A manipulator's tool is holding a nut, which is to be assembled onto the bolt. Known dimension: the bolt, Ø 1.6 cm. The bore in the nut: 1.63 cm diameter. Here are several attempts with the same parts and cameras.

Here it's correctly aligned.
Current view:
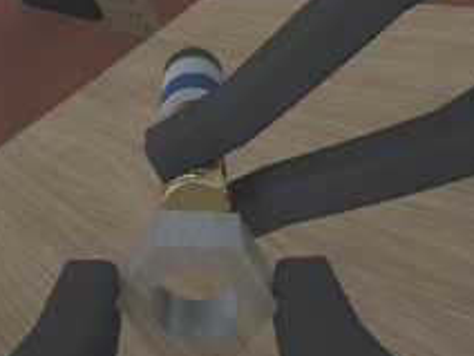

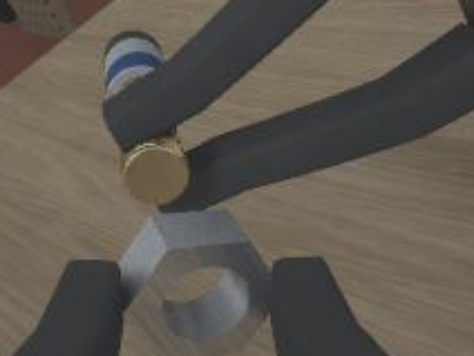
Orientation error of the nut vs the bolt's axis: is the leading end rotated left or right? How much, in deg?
left, 8°
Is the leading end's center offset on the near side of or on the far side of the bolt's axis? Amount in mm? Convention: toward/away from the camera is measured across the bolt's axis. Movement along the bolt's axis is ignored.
far side, 6 mm

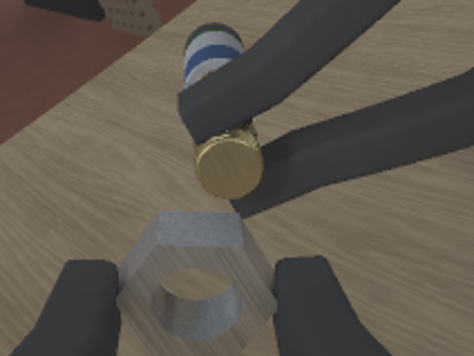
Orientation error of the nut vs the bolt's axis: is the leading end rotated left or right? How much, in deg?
0°
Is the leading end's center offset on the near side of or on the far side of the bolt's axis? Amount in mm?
far side, 9 mm

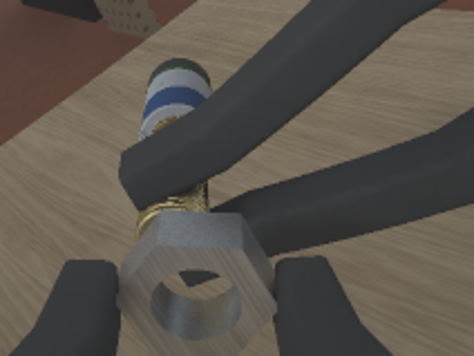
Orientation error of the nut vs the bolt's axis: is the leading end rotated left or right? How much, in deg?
right, 2°
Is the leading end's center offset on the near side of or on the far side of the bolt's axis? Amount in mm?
0 mm

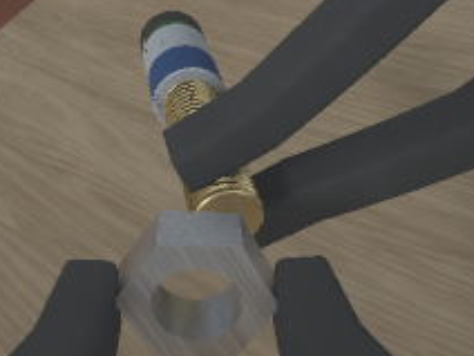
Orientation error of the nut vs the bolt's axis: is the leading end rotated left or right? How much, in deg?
right, 6°

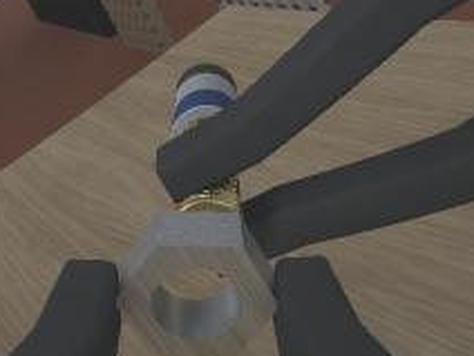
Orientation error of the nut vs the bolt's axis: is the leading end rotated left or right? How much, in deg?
left, 1°
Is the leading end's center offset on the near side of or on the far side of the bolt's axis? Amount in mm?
near side, 2 mm

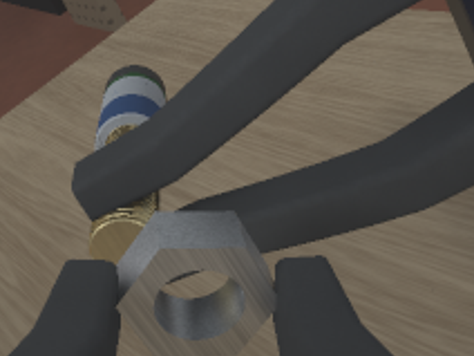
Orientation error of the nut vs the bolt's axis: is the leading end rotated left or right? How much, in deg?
left, 3°
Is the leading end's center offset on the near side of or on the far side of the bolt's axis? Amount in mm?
near side, 6 mm

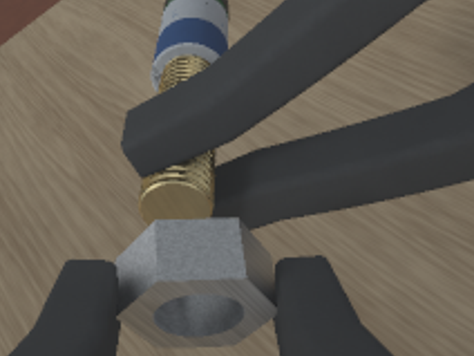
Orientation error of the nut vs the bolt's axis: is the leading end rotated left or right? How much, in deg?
left, 7°
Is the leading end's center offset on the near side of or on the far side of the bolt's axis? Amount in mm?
0 mm
